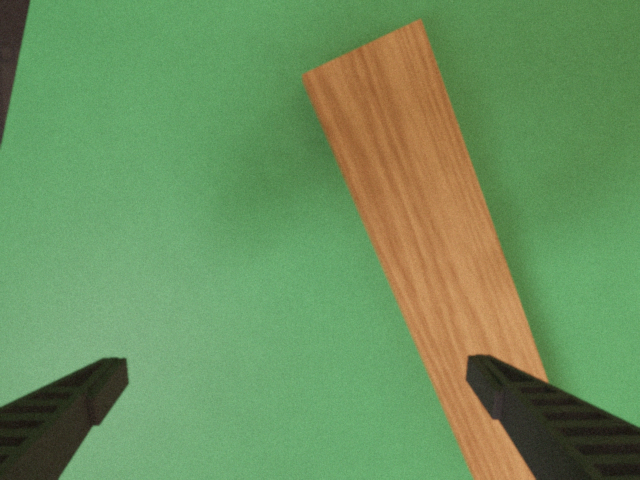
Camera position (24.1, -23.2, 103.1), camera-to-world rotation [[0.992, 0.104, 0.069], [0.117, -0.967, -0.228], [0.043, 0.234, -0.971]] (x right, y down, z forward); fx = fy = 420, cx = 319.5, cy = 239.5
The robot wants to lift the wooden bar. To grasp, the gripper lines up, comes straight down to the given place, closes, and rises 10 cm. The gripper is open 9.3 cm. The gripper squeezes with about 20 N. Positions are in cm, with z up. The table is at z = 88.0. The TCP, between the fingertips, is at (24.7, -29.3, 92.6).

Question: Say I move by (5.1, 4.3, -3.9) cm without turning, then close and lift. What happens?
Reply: It's held firmly, and lifts cleanly.

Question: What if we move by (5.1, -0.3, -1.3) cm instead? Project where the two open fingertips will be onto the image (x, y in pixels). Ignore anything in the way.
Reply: (313, 369) and (602, 366)

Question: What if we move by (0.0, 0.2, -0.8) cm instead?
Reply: (139, 350) and (457, 348)

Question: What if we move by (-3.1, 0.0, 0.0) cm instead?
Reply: (10, 360) and (357, 357)

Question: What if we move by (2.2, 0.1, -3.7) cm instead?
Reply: (233, 318) and (487, 317)

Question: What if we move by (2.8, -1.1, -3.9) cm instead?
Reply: (247, 346) and (492, 344)

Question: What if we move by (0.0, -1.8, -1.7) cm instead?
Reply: (149, 392) and (435, 388)

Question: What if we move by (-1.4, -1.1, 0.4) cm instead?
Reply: (67, 408) and (413, 403)
